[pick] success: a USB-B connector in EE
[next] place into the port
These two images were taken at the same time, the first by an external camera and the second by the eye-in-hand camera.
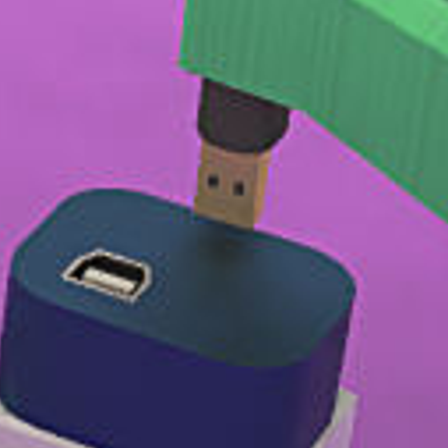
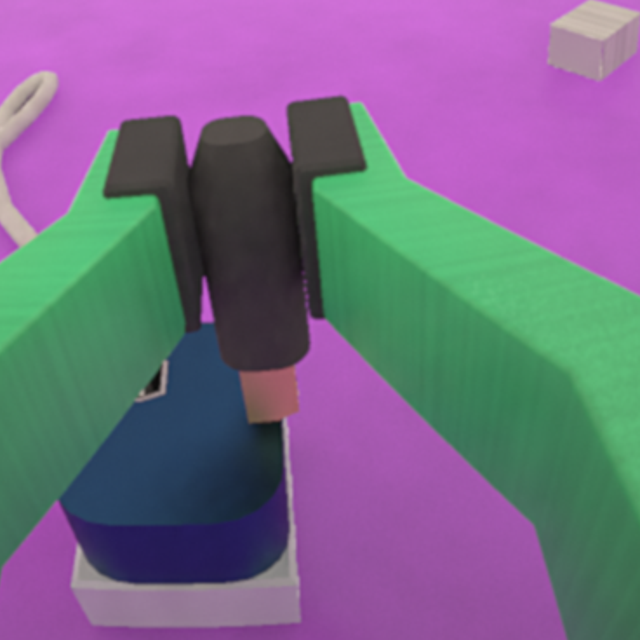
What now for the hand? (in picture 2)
Shift the USB-B connector 20 mm left and 11 mm away from the camera. Then push it straight in.
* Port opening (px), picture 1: (110,274)
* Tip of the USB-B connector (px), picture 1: (231,210)
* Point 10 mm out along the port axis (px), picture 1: (120,206)
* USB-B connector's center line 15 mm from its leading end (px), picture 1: (244,110)
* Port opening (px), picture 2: (137,378)
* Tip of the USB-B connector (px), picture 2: (273,401)
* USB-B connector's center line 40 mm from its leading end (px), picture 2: (240,178)
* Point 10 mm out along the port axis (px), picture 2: (126,334)
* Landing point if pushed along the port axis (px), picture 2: (274,410)
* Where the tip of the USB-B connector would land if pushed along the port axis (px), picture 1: (229,224)
